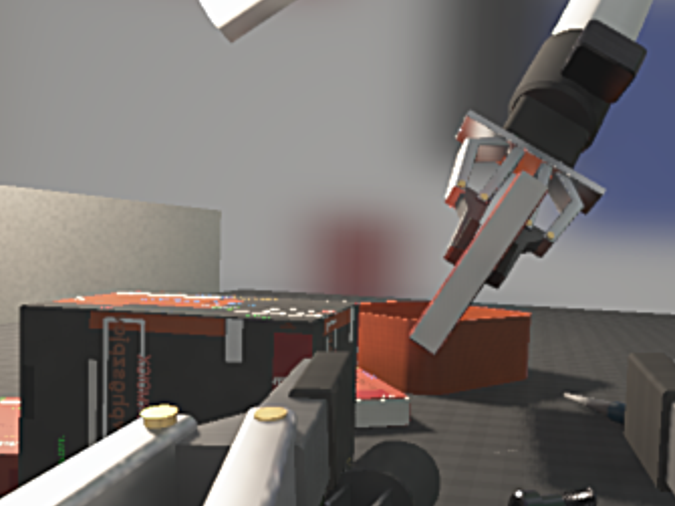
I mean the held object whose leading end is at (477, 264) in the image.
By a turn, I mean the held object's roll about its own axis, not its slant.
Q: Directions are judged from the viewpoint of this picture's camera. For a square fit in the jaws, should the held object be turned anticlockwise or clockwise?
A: anticlockwise
